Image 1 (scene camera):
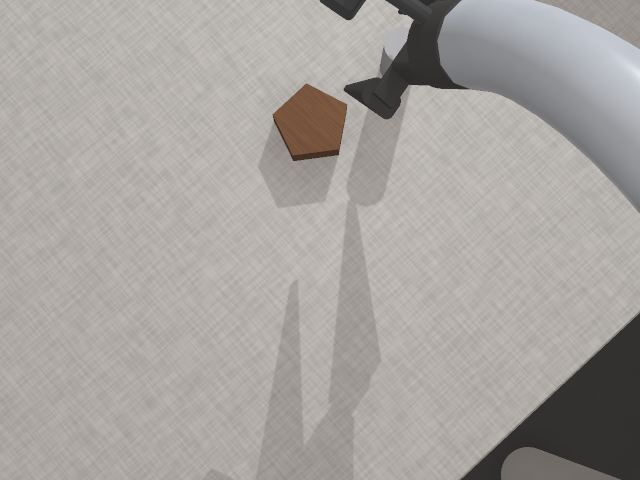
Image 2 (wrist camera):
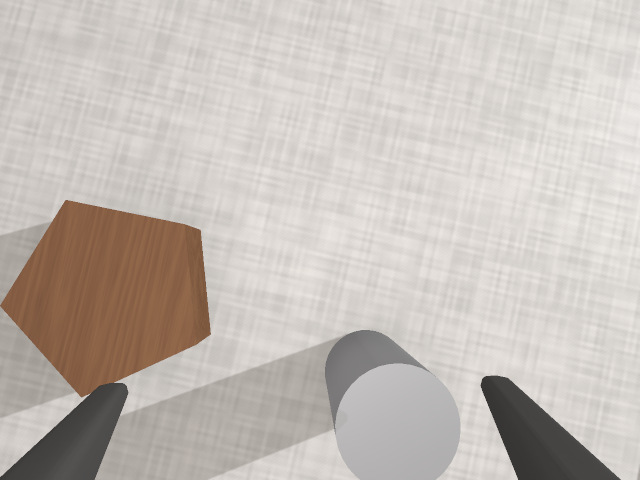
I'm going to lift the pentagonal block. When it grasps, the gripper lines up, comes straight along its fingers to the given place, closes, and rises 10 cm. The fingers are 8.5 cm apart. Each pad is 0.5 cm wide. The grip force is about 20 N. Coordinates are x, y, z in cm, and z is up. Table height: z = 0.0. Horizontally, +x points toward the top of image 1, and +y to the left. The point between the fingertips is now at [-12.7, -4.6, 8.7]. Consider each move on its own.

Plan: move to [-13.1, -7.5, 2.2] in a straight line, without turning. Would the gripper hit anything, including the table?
No

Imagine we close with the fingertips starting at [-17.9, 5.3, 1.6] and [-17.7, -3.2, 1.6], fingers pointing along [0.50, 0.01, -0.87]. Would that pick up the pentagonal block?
Yes

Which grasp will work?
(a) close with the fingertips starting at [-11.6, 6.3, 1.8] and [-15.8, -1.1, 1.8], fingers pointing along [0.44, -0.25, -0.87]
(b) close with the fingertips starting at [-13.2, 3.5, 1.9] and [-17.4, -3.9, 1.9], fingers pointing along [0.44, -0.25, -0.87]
(b)

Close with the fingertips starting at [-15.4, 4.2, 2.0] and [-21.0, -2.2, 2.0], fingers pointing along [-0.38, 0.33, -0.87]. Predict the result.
It's held firmly, and lifts cleanly.

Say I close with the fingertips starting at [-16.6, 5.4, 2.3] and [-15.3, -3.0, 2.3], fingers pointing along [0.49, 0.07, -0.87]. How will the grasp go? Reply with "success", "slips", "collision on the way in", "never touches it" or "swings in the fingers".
slips

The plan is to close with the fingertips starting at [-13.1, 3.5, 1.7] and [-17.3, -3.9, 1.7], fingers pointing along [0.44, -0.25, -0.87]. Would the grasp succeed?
Yes.

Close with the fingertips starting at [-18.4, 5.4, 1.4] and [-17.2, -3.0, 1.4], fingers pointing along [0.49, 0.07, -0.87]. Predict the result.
It's held firmly, and lifts cleanly.

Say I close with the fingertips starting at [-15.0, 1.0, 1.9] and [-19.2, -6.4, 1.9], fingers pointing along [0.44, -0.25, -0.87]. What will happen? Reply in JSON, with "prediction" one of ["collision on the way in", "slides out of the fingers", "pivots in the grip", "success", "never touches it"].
{"prediction": "collision on the way in"}

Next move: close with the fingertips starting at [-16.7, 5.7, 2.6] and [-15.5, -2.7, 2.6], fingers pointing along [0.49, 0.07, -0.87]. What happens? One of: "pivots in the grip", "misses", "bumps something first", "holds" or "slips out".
slips out

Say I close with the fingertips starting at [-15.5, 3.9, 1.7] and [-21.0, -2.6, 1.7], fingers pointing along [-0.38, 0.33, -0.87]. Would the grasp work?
Yes
